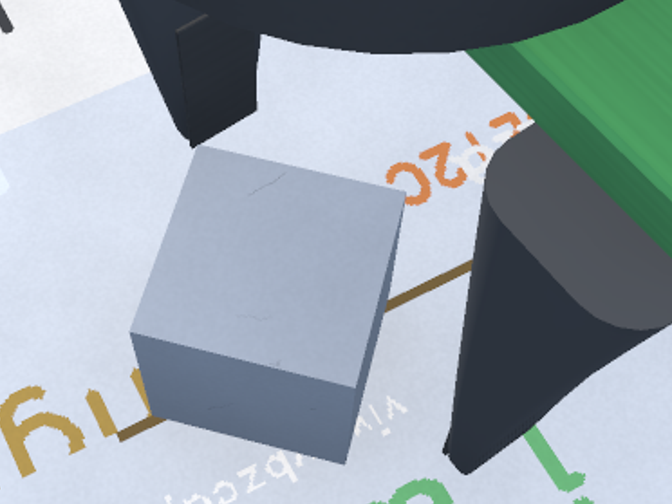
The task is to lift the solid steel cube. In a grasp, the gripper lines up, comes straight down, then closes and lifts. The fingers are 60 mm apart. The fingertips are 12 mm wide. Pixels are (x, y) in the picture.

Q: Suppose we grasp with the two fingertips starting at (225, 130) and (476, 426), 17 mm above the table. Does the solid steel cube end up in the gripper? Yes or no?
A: No
